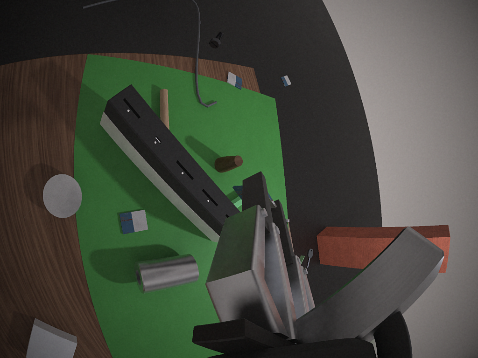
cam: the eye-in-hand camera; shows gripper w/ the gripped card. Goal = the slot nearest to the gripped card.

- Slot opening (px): [210, 197]
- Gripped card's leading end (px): [240, 196]
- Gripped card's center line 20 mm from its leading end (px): [257, 196]
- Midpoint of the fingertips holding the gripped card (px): [263, 193]
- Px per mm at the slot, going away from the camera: 0.8
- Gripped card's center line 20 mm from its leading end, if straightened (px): [256, 195]
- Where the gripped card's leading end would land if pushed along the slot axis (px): [209, 198]
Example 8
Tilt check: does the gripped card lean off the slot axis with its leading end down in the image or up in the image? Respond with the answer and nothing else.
Up
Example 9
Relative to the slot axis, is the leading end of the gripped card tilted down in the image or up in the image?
Up
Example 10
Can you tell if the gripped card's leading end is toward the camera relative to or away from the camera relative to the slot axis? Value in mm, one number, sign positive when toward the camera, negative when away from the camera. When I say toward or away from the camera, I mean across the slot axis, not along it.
1
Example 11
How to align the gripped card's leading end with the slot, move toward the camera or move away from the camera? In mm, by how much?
1 mm away
